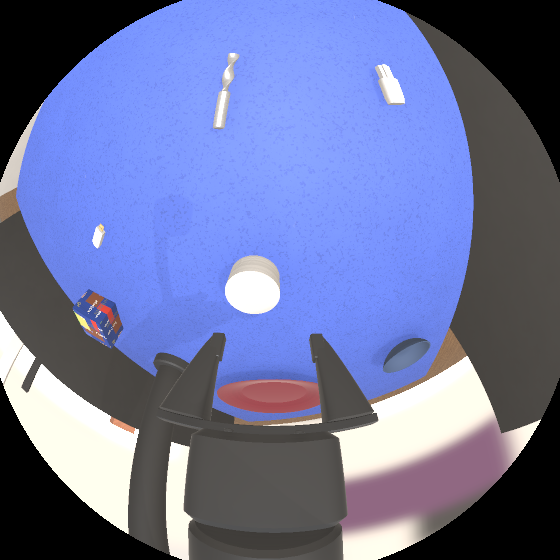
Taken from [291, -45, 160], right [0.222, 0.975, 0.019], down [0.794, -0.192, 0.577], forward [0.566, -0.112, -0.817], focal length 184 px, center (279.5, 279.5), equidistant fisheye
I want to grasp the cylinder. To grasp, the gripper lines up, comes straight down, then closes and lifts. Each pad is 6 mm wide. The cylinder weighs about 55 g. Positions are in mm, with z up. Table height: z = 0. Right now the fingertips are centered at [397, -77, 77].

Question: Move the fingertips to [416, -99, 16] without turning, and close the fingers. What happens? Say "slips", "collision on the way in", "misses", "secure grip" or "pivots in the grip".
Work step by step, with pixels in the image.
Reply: Open fingertips: [225, 304] and [283, 304]
Their height above the table: 16 mm
Way in: clear.
The fingers overlap it by 13 mm from their tips.
They meet a corner or a slope.
That's too steep for friction to hold.
Answer: slips
